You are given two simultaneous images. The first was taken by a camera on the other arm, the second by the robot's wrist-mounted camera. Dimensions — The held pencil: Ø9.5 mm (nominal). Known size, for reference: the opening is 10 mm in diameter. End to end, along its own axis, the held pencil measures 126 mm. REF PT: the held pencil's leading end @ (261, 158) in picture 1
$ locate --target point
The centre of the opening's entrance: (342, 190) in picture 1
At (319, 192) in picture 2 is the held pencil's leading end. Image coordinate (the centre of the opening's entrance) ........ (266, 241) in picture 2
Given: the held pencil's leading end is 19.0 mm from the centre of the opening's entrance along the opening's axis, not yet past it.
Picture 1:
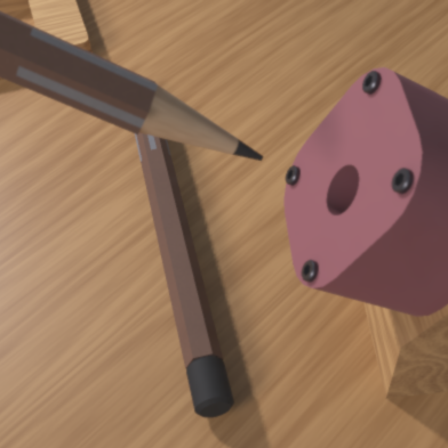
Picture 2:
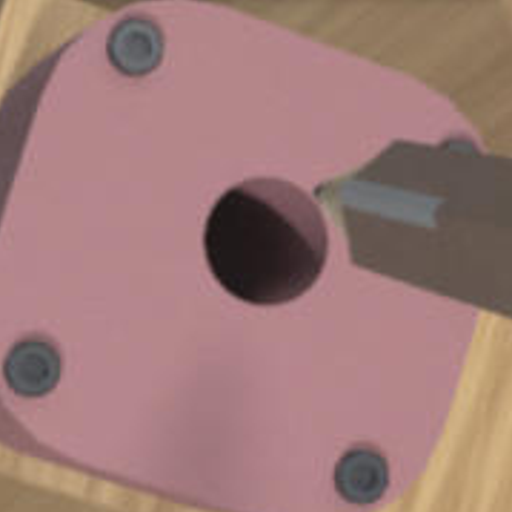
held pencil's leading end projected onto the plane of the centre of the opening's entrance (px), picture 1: (350, 191)
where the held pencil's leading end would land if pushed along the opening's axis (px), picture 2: (251, 209)

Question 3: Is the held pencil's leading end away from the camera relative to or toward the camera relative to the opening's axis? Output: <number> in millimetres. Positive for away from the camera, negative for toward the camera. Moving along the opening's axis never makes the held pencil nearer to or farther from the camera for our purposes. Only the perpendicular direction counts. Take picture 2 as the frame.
-1

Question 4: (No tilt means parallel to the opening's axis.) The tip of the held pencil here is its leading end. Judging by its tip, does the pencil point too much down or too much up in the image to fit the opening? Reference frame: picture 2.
up

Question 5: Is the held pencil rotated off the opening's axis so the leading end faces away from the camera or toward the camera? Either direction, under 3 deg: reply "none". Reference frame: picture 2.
none

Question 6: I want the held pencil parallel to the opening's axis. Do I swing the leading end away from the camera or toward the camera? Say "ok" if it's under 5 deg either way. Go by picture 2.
ok

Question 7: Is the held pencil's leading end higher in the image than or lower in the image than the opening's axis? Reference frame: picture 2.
higher

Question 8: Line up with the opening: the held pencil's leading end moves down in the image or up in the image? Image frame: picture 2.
down
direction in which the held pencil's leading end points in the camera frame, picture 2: [-0.30, -0.14, 0.95]
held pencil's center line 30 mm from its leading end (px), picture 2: (453, 225)
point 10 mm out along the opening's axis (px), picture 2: (301, 234)
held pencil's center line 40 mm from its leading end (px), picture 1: (23, 54)
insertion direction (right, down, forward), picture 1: [0.85, 0.23, 0.48]
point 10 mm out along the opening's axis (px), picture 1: (298, 173)
